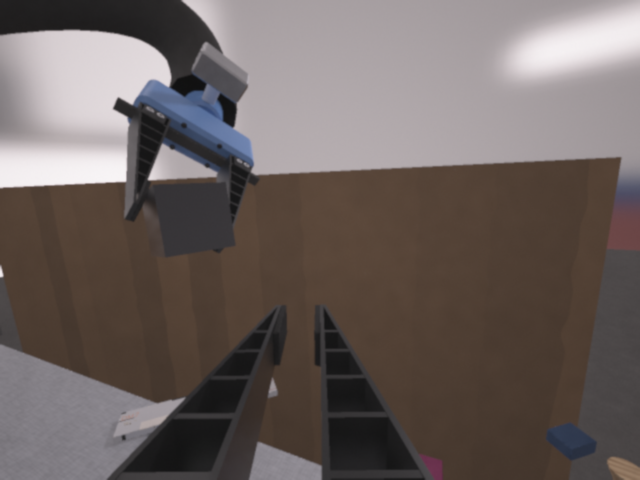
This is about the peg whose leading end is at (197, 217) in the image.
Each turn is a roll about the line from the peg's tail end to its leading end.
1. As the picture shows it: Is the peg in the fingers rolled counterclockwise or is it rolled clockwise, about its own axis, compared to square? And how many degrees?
Counterclockwise, 30 degrees
